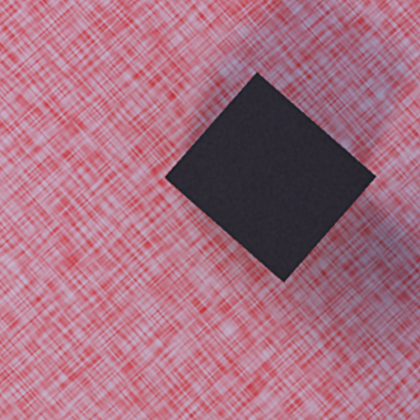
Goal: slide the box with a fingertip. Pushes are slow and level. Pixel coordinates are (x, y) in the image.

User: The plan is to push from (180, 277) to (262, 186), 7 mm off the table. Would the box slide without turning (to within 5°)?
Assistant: Yes
